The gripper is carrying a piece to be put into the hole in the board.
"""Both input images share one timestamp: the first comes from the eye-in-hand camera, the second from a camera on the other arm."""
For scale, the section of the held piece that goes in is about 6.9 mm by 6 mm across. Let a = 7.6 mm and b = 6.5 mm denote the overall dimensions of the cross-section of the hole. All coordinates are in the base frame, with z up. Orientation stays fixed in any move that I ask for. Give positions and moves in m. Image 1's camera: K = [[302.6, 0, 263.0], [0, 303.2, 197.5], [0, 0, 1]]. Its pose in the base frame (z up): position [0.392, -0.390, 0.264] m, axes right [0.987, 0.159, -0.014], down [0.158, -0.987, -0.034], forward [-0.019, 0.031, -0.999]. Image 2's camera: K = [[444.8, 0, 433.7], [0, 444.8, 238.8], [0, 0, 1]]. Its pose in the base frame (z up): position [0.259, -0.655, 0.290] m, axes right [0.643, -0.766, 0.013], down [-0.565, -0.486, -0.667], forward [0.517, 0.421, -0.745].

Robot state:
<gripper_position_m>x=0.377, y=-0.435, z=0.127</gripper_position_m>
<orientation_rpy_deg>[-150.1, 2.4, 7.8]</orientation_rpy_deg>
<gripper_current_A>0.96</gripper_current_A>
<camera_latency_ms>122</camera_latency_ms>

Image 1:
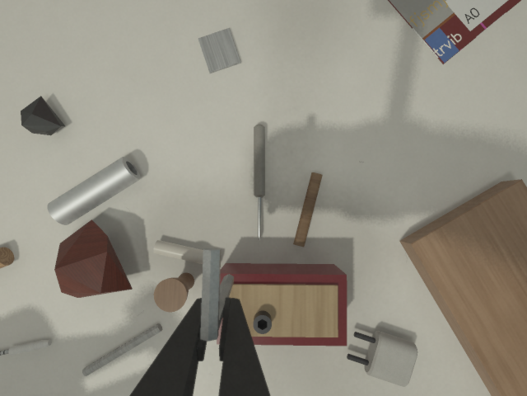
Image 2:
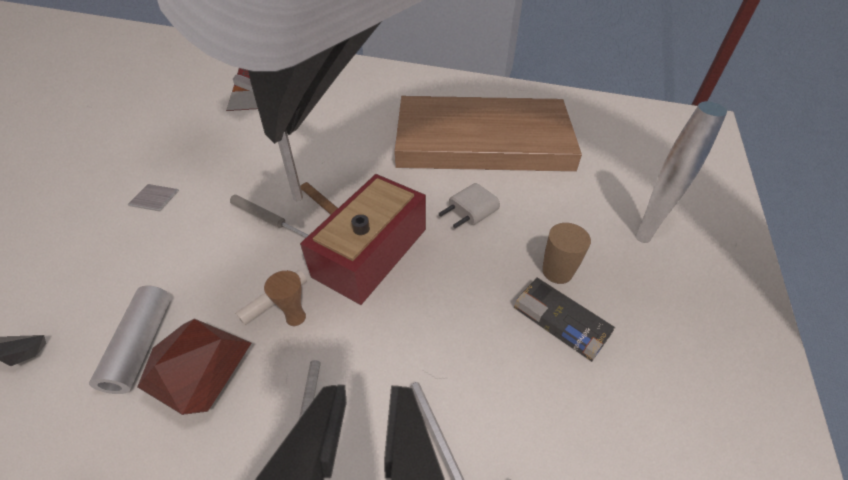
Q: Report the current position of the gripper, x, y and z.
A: x=0.377, y=-0.435, z=0.127
